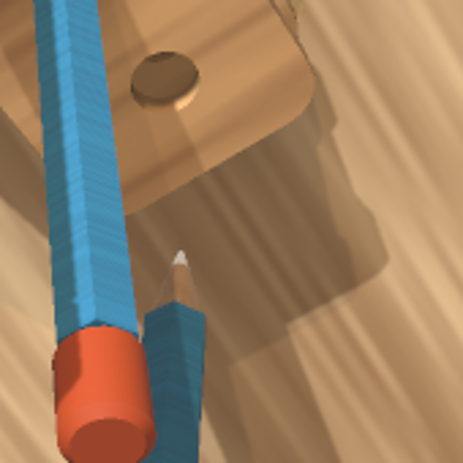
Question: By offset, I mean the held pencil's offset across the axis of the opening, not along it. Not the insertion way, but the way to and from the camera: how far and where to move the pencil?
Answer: 10 mm closer to the camera

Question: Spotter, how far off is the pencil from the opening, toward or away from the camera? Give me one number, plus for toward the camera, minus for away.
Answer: -10 mm

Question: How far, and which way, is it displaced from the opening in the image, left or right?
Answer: 2 mm left

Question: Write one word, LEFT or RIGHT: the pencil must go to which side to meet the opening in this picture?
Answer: RIGHT

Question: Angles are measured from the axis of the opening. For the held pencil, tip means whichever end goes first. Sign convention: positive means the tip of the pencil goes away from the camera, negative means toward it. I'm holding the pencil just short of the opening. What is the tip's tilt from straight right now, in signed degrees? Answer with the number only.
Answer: 3

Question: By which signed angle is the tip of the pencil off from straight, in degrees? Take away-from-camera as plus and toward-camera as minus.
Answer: +3°

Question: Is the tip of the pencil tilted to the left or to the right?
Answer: The tip is tilted to the right.
